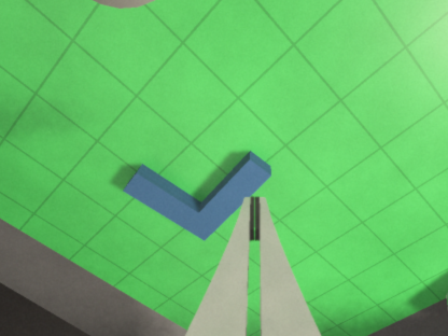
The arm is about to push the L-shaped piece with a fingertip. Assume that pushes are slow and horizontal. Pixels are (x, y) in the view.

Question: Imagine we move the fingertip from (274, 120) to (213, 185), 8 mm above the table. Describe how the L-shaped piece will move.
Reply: It slides along with almost no turn.
